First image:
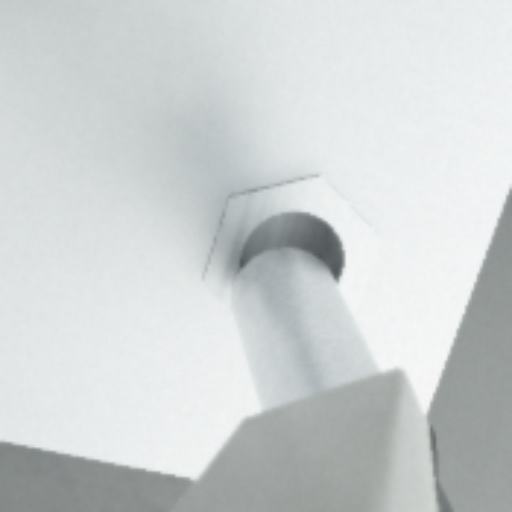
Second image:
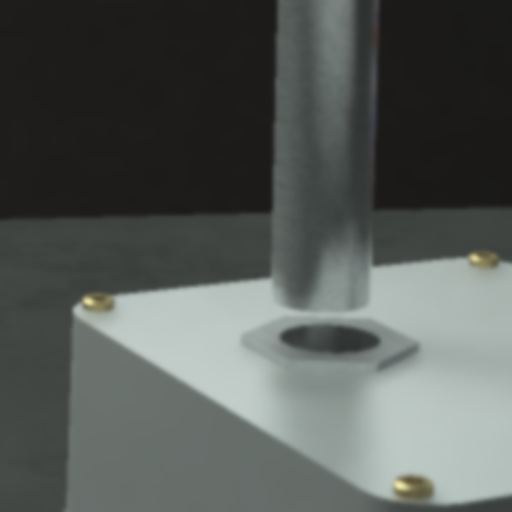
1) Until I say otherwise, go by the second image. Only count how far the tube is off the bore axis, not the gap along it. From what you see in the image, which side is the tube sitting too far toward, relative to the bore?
The left
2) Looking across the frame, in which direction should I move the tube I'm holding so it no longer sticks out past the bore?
To the right.
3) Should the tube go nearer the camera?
Yes
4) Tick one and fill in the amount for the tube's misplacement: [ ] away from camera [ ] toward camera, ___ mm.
Away from camera, 4.1 mm
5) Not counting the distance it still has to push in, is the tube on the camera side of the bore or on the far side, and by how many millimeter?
On the far side, 4.1 mm.
